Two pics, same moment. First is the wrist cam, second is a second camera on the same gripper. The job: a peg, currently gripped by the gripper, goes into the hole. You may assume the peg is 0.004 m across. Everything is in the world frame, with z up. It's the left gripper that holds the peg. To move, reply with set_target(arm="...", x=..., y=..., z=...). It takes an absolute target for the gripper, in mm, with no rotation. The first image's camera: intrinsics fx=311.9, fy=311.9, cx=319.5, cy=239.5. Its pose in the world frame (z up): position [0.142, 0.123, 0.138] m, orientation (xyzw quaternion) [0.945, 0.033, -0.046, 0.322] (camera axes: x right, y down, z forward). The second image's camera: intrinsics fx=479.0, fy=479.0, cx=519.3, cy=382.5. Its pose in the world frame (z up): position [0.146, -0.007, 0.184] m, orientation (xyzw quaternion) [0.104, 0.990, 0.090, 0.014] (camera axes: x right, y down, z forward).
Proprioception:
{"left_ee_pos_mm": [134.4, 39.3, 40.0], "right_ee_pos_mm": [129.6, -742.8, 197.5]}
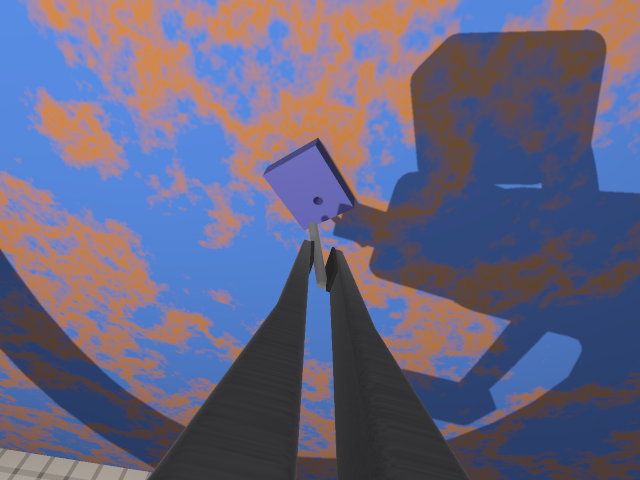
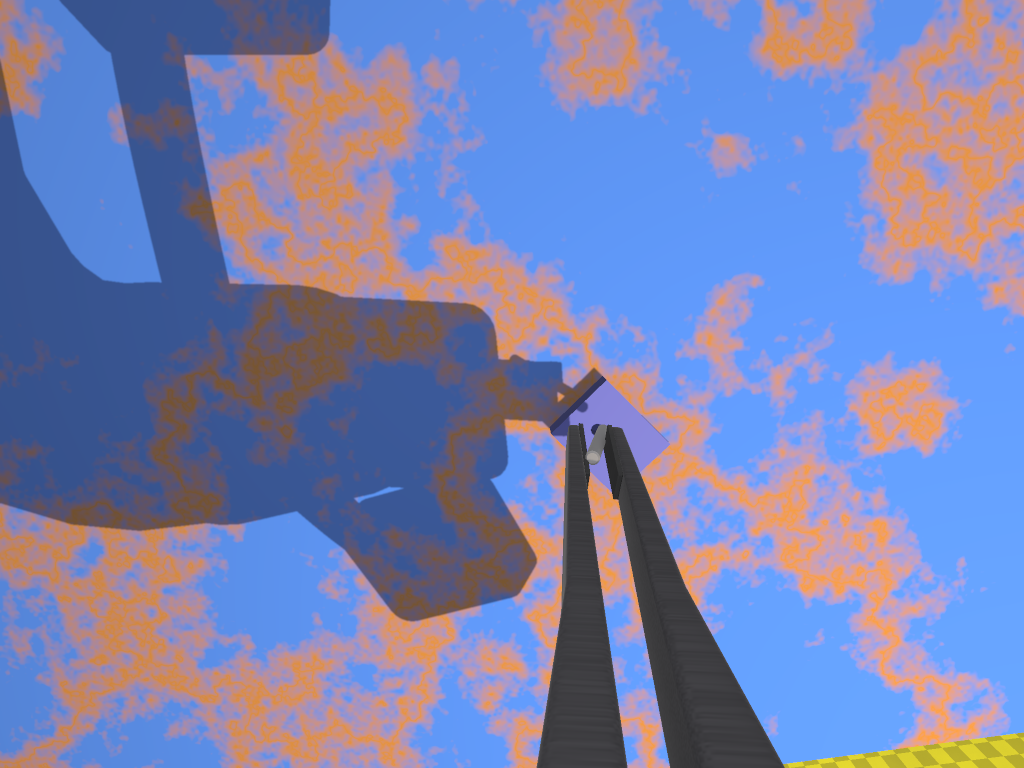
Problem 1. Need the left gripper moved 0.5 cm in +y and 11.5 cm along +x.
set_target(arm="left", x=249.4, y=44.3, z=40.0)
